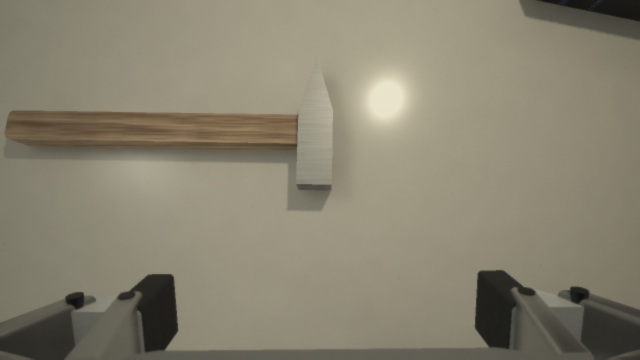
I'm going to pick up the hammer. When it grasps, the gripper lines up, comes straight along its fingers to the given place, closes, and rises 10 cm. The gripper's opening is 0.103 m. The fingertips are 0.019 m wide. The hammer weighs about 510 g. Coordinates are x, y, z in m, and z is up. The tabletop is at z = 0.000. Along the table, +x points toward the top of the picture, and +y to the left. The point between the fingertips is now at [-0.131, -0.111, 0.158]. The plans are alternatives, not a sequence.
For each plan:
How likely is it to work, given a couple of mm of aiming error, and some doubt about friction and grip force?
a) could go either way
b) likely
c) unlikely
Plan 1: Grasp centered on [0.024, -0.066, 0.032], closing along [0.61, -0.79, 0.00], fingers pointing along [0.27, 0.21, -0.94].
c
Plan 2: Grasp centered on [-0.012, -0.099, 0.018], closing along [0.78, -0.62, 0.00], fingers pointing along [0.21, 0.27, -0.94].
c
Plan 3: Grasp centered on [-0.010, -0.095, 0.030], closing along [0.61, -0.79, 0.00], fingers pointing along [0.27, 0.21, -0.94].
c
